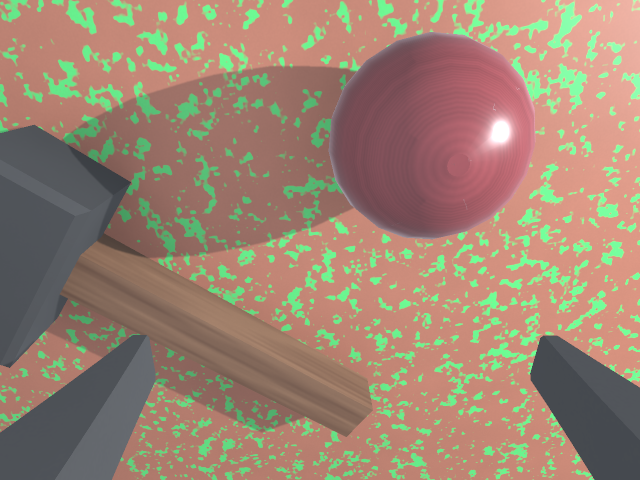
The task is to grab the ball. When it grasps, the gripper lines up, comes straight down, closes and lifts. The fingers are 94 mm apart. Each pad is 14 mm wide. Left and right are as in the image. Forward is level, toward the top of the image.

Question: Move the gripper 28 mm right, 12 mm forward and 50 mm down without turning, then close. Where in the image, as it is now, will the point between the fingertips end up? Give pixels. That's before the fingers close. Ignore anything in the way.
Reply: [416, 229]

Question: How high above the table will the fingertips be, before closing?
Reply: 42 mm

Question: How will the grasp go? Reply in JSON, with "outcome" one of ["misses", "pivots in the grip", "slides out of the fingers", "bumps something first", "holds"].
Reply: {"outcome": "slides out of the fingers"}

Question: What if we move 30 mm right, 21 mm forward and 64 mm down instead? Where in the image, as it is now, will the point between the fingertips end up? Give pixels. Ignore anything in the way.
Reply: [414, 192]
